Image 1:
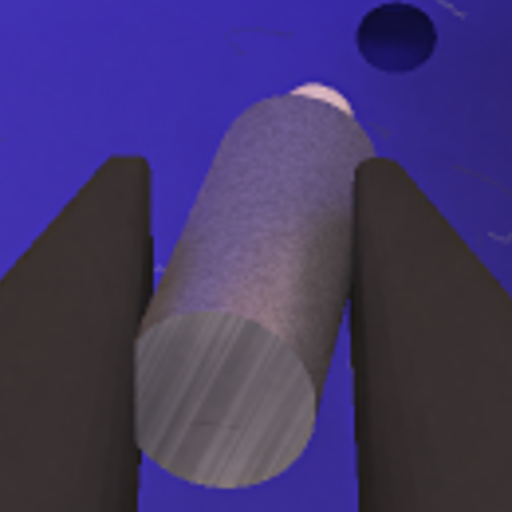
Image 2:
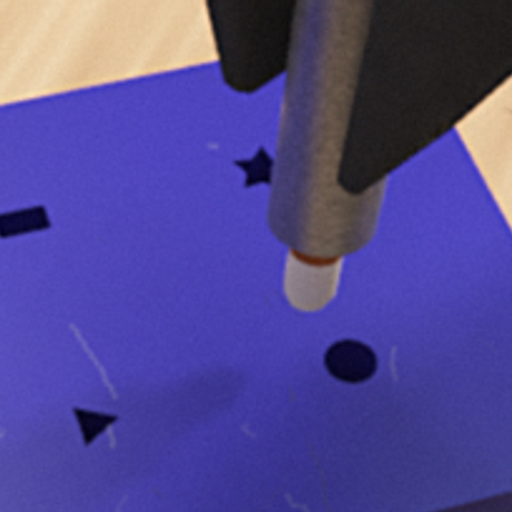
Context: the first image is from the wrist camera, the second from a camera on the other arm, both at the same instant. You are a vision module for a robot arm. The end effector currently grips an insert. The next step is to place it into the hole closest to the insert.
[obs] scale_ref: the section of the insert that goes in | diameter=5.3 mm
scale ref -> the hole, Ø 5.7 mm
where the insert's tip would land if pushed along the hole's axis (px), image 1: [320, 65]
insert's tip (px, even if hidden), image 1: [318, 112]

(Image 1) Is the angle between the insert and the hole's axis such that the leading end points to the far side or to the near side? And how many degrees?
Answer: far side, 7°

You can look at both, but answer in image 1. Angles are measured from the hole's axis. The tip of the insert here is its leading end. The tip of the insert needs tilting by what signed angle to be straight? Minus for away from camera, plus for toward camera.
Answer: +7°
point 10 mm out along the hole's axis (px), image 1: [397, 107]
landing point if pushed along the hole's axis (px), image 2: [298, 341]
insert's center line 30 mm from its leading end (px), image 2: [356, 26]
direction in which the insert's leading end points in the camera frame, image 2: [-0.04, 0.60, 0.80]
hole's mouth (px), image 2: [350, 361]

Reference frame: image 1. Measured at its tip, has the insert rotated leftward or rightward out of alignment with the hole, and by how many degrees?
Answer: Rightward, 6°

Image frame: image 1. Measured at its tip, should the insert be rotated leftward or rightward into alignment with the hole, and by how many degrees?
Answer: Leftward, 6°

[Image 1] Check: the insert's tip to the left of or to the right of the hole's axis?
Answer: left

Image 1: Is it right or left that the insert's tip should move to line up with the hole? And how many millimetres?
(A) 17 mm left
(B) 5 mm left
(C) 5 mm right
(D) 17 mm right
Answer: C

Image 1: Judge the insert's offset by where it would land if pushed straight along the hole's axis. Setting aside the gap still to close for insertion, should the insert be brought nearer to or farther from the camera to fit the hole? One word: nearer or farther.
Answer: nearer
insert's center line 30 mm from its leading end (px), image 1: [246, 315]
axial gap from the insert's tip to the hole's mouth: 7 mm
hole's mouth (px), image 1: [396, 38]
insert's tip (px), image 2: [307, 298]
